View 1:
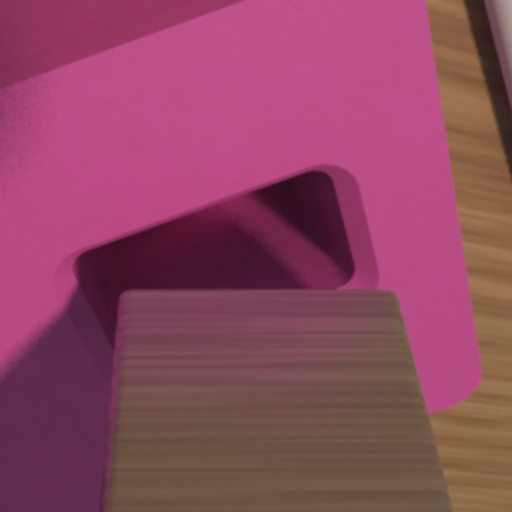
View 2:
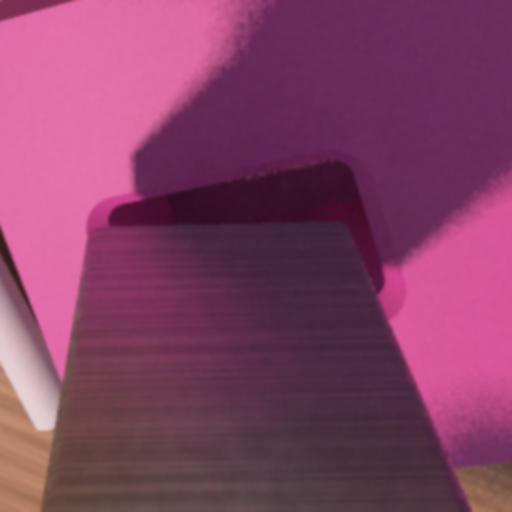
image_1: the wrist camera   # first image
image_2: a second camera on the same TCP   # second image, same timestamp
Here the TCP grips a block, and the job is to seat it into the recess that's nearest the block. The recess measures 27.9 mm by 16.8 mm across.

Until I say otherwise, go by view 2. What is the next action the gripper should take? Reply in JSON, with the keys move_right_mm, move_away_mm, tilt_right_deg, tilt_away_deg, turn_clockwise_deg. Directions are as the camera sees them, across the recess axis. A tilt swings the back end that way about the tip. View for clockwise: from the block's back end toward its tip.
{"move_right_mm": 1.9, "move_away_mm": 0.8, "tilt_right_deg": -9, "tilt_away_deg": 6, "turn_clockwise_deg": -17}
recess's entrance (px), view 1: x=223, y=282
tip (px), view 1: x=255, y=336
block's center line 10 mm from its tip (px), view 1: x=261, y=422
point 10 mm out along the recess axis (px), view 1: x=245, y=352
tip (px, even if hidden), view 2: x=218, y=288
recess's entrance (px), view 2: x=242, y=260
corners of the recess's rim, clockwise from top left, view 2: x=97, y=217, x=348, y=163, x=392, y=305, x=146, y=348
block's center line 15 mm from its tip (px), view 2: x=229, y=382
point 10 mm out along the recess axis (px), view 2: x=232, y=317
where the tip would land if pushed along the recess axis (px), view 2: x=226, y=250
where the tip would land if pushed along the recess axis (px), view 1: x=239, y=288
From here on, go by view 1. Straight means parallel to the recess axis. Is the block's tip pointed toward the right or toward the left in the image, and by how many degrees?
Toward the right, 11°
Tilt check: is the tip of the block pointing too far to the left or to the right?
right
